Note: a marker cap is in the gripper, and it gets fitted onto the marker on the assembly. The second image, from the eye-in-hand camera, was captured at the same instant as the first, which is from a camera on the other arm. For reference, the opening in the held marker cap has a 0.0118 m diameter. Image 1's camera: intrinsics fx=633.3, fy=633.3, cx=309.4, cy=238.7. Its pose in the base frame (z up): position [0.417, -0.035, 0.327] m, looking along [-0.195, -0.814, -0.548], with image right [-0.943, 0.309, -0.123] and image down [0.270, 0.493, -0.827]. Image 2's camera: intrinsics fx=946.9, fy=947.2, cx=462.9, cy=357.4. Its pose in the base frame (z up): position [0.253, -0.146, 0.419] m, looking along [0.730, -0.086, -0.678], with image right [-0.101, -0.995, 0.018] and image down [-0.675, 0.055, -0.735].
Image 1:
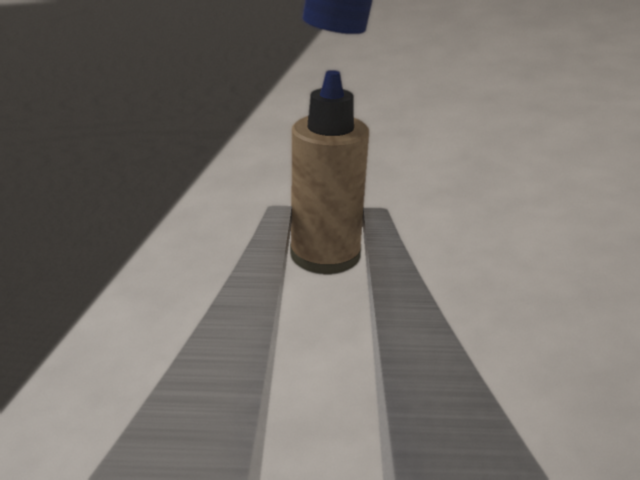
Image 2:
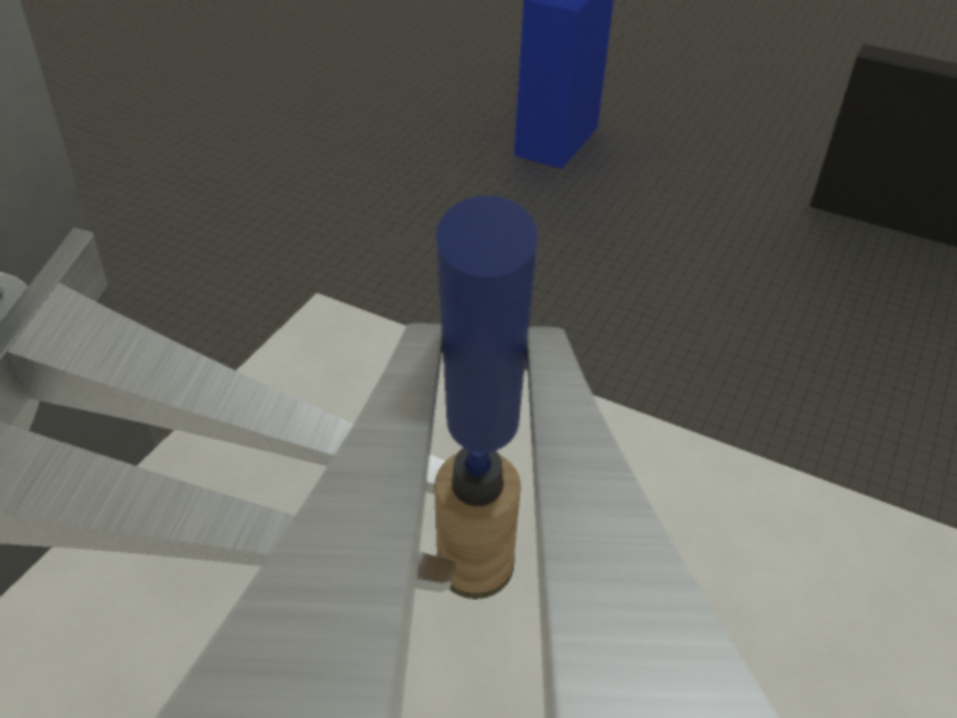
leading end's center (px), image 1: (334, 25)
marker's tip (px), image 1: (332, 72)
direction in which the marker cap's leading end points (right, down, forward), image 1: [-0.18, 0.84, 0.51]
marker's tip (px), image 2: (478, 449)
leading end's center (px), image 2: (482, 419)
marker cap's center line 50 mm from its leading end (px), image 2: (486, 263)
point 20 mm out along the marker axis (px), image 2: (480, 387)
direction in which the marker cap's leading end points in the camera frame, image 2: [0.01, 0.50, 0.87]
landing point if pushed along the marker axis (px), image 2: (481, 449)
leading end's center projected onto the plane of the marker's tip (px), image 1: (332, 71)

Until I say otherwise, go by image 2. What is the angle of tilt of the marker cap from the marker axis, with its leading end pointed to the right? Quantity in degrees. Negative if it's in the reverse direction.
0

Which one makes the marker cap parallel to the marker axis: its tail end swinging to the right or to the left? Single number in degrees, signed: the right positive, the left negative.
0

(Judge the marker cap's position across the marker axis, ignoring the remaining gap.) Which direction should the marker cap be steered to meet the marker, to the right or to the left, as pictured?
It should be steered to the left.

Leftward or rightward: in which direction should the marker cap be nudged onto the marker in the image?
Leftward

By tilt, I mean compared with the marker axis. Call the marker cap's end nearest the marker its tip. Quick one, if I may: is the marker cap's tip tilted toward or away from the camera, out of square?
Away

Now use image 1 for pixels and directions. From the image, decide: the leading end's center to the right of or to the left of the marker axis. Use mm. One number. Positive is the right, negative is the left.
-0.2

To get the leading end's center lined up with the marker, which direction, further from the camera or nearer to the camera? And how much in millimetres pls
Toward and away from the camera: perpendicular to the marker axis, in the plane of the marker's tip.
nearer, 0.7 mm

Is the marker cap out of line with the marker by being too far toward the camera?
No
